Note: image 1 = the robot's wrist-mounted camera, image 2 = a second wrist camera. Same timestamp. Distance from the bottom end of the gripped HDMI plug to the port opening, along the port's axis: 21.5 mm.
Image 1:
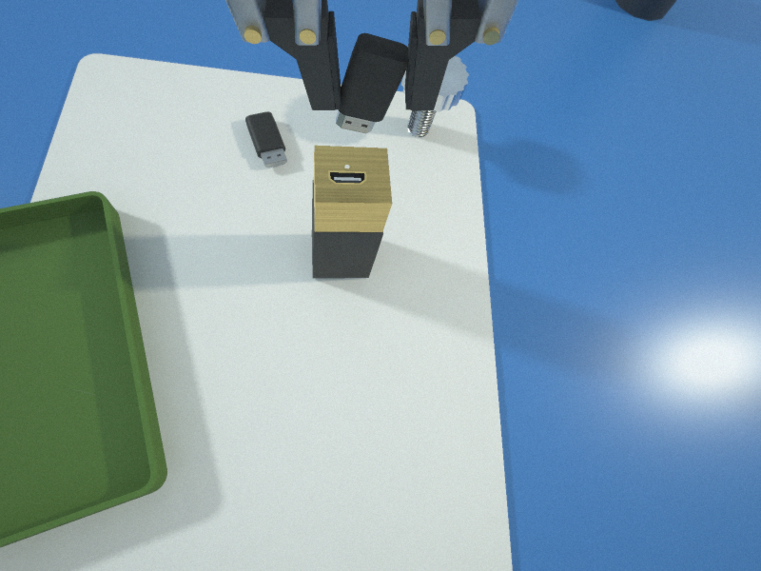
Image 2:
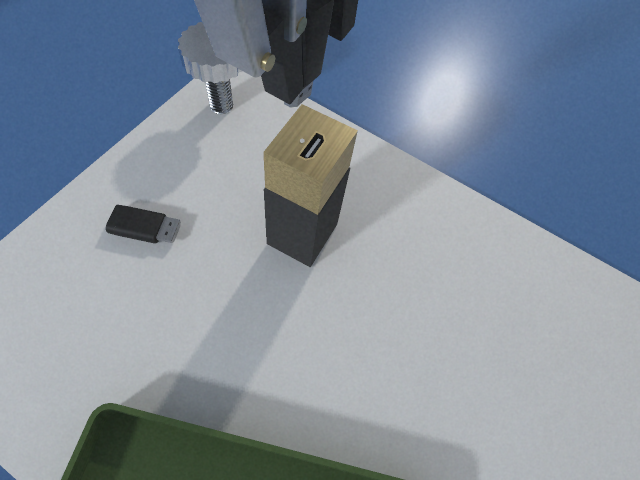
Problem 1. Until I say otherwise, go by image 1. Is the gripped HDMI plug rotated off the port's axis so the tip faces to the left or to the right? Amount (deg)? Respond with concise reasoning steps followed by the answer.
Tip at x=353, y=126
30 mm back along its center line: x=377, y=64
If it were straight, that would be at x=362, y=62
The difference has a component of 15.7 px to the right
At about 3.14 px/mm, that's 15.7 / 3.14 = 5.0 mm
Its tail end leans asin(5.0 / 30) = 10° that way, so its tip points to the left
So: left, 10 deg
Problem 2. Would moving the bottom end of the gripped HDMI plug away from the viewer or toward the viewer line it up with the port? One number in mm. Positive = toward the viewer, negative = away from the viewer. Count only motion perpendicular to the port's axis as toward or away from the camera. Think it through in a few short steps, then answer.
Image 1: tip at x=353, y=126, port at x=347, y=177
Image 2: tip at x=299, y=98, port at x=313, y=146
Let g be the gap along the axis, d the offset away from image 1's camera, and s the offset to the right in image 1
s ≈ -0.4 mm
In image 1 it looks 19.1 mm out along the axis: 0.57 g + 0.82 d = 19.1
In image 2 it looks -7.2 mm across the axis (right is positive): -0.83 d + 0.55 s = -7.2
Solving: g = 21.4 mm, d = 8.4 mm
So: 8.4
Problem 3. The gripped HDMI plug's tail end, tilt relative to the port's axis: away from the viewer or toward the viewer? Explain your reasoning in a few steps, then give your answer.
If it were straight, the gripped HDMI plug would be seen about 41° from end-on
It's seen about 43° from end-on
Its tail end leans 43 - 41 = 2° away from the viewer, so its tip points toward the viewer
So: away
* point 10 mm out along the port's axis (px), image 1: x=349, y=163
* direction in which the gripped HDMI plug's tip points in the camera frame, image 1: [-0.32, 0.36, 0.88]
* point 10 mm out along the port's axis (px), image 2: x=315, y=130
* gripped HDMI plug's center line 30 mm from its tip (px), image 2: x=310, y=21
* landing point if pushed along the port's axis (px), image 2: x=297, y=136
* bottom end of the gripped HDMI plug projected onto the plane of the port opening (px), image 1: x=348, y=161
